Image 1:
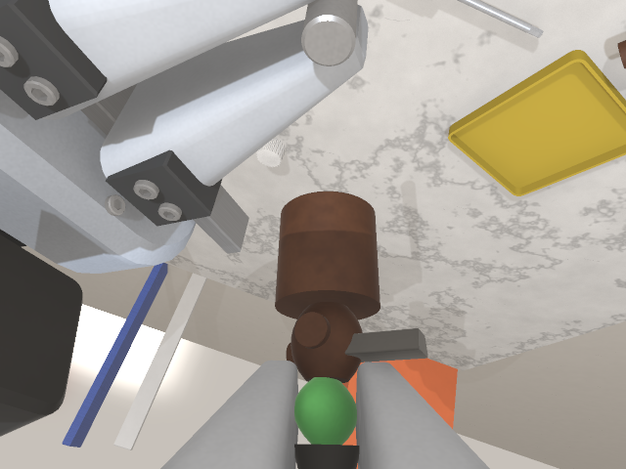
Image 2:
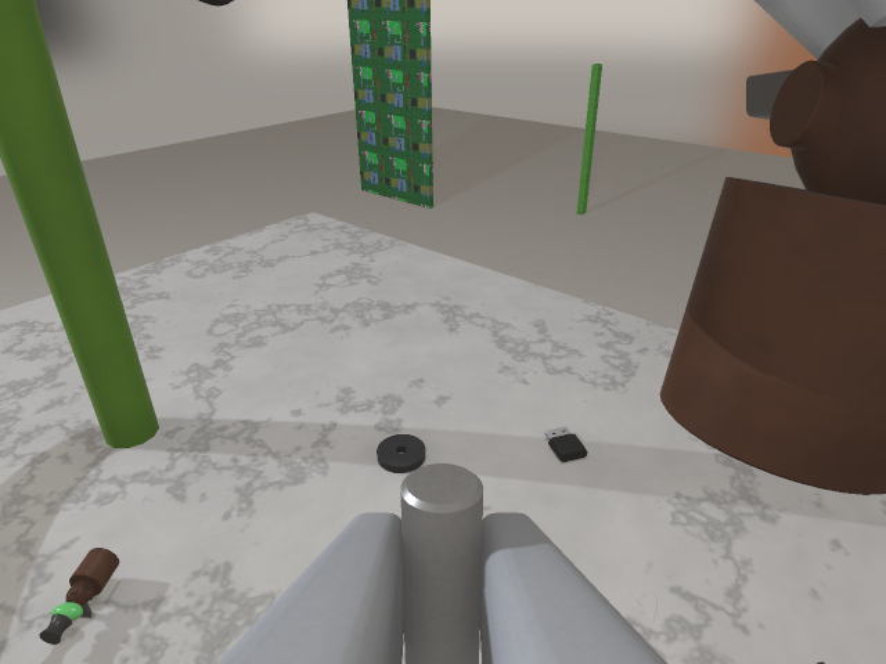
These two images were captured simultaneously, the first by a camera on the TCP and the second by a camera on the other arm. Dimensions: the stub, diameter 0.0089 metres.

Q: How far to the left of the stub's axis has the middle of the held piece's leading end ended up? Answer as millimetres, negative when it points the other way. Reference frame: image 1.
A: -3.0
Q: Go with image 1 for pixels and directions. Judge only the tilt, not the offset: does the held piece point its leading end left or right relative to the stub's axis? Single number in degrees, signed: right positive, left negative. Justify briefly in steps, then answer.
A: Leading end at (327, 216)
30 mm back along its center line: (327, 369)
If it were straight, that would be at (315, 361)
The difference has a component of 13.2 px right
At about 6.06 px/mm, that's 13.2 / 6.06 = 2.2 mm
Its rear end leans asin(2.2 / 30) = 4° that way, so its leading end points left
Answer: -4
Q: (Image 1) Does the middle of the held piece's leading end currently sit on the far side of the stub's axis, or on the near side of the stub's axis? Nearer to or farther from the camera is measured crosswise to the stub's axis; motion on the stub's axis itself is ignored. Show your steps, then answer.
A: Image 1: leading end at (327, 216), stub at (328, 43)
Image 2: leading end at (774, 429), stub at (442, 482)
Let g be the gap along the axis, d the offset away from image 1's camera, and s the offset to the right in image 1
s ≈ 3.0 mm
In image 1 it looks 31.7 mm out along the axis: 0.5 g + 0.86 d - 0.03 s = 31.7
In image 2 it looks 4.4 mm out along the axis: 0.83 g - 0.24 d + 0.49 s = 4.4
Solving: g = 12.2 mm, d = 29.9 mm
Answer: Far side
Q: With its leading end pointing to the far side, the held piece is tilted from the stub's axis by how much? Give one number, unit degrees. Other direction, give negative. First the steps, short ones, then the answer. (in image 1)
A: If it were straight, the held piece would be seen about 52° from end-on
It's seen about 60° from end-on
Its rear end leans 60 - 52 = 8° to the far side, so its leading end points to the near side
Answer: -8
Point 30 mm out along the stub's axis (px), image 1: (311, 178)
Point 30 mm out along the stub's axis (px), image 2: (442, 198)
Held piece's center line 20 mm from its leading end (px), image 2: (865, 190)
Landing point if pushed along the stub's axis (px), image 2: (751, 548)
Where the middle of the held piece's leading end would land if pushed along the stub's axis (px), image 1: (331, 172)
